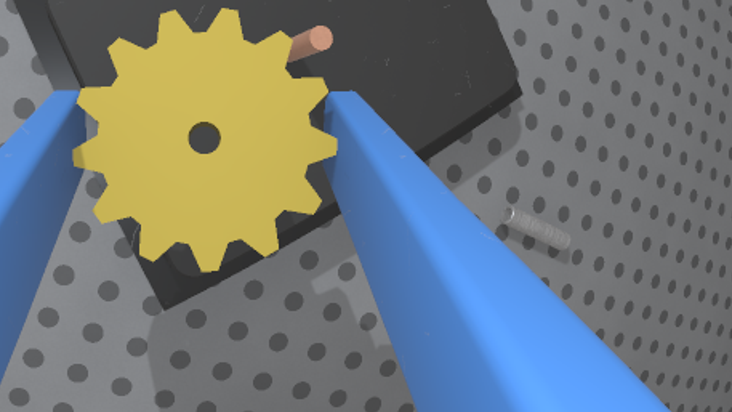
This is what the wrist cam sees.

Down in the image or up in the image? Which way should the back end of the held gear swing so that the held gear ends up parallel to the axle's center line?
Down
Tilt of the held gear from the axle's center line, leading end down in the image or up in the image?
Down
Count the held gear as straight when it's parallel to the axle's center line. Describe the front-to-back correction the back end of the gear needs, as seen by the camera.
Leaning away from the camera
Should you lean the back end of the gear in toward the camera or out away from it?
away
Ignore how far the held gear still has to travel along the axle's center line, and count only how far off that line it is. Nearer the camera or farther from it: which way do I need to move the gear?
Farther from it.
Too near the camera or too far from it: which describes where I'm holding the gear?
Too near the camera.
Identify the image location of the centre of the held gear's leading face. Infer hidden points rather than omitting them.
(204, 140)
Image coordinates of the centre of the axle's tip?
(321, 37)
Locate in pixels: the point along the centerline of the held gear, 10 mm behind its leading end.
(204, 138)
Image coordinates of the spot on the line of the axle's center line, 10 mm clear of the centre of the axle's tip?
(338, 30)
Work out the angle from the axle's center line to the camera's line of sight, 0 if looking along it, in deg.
24
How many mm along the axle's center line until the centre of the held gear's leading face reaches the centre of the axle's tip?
9.5 mm
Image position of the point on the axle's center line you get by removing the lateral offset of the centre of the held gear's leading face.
(337, 31)
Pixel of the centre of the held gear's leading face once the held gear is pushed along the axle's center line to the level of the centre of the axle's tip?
(195, 140)
